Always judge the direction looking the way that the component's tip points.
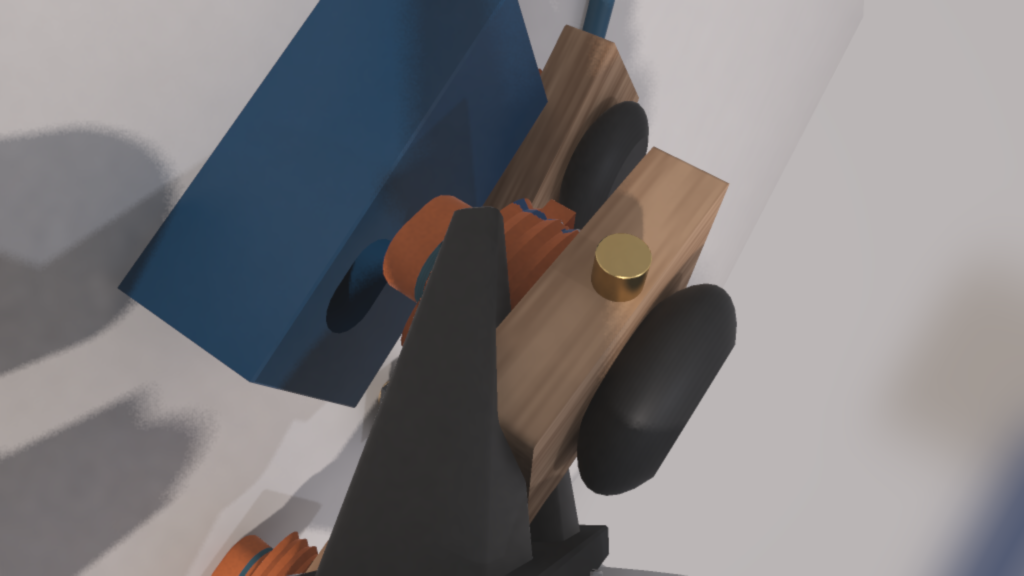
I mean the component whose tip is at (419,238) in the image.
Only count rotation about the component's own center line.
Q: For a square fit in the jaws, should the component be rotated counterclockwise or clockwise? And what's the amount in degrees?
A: counterclockwise, 21°
